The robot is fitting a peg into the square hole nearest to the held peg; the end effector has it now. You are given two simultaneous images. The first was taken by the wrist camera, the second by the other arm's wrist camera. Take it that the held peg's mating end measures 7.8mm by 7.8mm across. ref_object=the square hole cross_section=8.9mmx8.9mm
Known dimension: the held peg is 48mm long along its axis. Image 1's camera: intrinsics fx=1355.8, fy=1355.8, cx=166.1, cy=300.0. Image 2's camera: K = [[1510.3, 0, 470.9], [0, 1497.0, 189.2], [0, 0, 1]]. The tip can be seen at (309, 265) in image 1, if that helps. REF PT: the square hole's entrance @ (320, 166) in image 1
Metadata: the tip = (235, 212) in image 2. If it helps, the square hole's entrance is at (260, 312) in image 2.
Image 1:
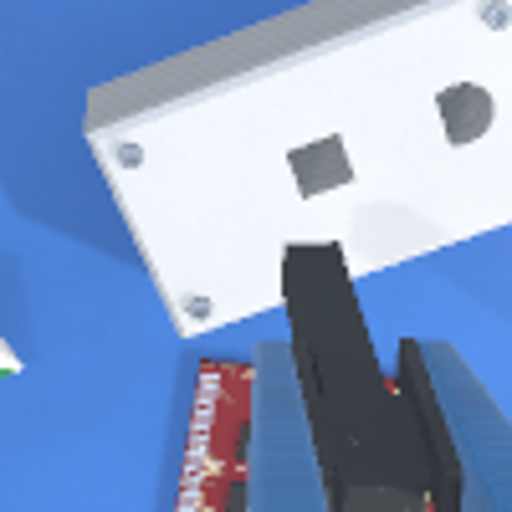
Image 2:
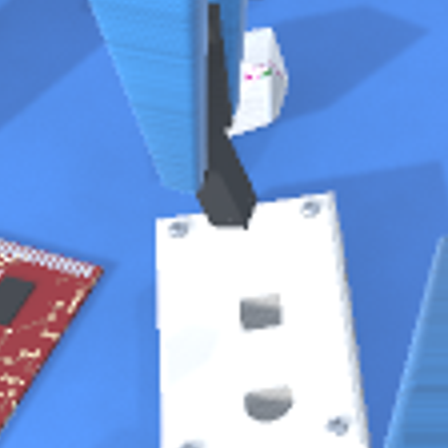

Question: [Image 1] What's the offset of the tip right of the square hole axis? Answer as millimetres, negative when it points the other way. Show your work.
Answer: Tip at (309, 265), square hole at (320, 166)
Gap along the axis ≈ 27.5 mm
Pushed straight in, it lands at (287, 181)
Its miss has a component of 35.8 px left
Scale that way ≈ 6.34 px/mm
Offset = 35.8 / 6.34 = 5.6 mm
Final answer: -5.6
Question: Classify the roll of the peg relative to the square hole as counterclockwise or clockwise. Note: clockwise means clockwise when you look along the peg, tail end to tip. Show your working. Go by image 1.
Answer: Across its tip, its midline runs from (282, 266) to (336, 264)
Matched to the square hole, that would run from (283, 274) to (335, 255)
So it's rolled about 22° clockwise
Final answer: Clockwise
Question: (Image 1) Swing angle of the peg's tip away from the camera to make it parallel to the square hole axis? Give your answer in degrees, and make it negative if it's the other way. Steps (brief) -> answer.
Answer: If it were straight, the peg would be seen about 30° from end-on
It's seen about 37° from end-on
Its tail end leans 37 - 30 = 7° farther from the camera, so its tip points closer to the camera
Final answer: +7
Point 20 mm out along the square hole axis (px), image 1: (339, 224)
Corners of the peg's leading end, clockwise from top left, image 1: (283, 243), (339, 241), (334, 286), (280, 288)
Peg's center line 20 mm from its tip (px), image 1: (335, 354)
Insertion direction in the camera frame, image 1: [-0.04, -0.51, 0.86]
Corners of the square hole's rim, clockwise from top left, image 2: (239, 299), (279, 292), (283, 325), (241, 332)
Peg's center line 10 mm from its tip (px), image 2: (220, 182)
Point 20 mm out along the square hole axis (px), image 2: (245, 256)
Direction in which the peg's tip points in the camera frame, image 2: [0.18, 0.62, 0.76]
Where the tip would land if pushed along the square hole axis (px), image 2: (257, 292)
